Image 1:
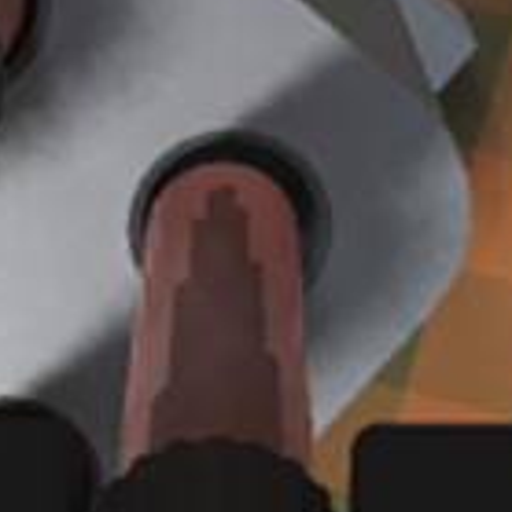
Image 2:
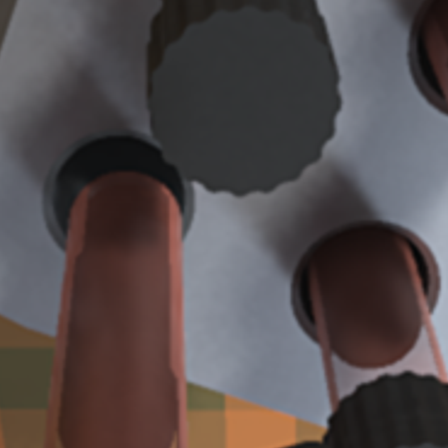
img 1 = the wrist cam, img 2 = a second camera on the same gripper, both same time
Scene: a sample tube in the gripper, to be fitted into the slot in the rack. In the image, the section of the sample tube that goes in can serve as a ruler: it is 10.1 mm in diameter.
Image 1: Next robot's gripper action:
It's lined up and straight, so guide it straight in.
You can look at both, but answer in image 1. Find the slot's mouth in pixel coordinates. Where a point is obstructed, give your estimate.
(229, 229)
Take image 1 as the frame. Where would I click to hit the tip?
(222, 232)
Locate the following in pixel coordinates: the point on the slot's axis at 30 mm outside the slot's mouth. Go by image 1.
(229, 353)
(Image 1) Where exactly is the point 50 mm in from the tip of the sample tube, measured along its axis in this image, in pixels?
(216, 503)
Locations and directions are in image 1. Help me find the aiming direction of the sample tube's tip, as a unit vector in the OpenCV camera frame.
[0.09, -0.39, 0.92]
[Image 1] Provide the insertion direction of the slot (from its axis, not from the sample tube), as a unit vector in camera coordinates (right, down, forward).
[0.09, -0.36, 0.93]
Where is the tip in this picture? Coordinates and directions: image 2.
(125, 221)
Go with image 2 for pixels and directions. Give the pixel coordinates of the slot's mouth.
(118, 203)
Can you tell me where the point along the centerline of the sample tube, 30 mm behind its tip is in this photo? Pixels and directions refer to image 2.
(118, 375)
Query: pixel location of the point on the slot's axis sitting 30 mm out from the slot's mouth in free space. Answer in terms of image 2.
(113, 361)
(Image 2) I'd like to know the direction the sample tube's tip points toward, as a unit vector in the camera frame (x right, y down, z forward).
[0.04, -0.57, 0.82]
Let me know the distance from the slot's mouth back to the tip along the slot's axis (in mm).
3.1 mm
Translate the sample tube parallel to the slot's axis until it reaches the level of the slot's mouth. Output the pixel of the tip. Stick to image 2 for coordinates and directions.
(125, 207)
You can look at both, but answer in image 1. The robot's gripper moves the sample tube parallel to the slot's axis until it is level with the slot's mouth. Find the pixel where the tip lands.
(222, 221)
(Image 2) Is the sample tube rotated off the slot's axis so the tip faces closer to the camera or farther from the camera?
Farther
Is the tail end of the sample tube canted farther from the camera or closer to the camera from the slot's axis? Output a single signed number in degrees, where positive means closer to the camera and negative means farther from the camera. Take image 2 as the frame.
2
